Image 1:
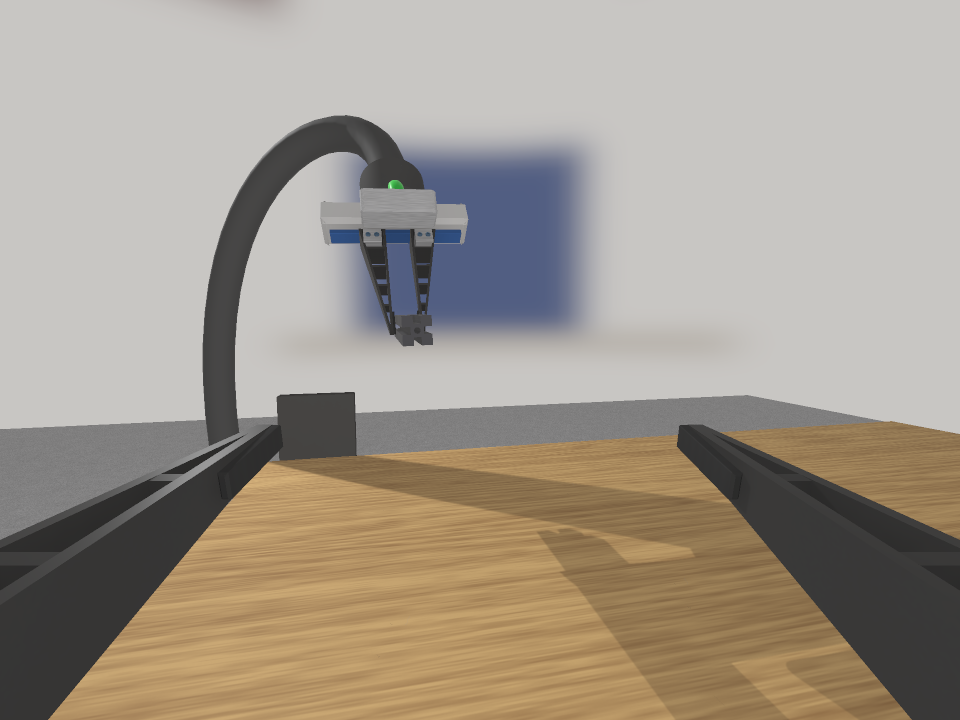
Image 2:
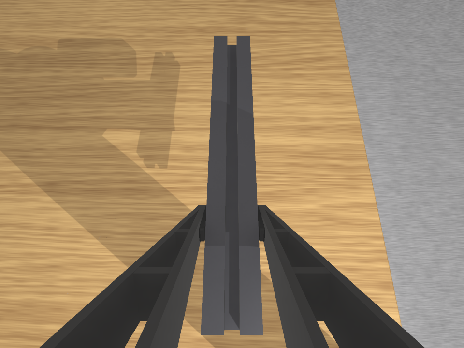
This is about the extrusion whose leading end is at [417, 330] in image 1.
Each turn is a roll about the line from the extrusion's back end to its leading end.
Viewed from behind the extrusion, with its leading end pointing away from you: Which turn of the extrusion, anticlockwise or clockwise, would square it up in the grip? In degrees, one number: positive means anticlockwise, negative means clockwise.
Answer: 0
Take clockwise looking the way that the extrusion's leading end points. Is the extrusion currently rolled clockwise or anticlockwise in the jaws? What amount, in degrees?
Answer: 0°
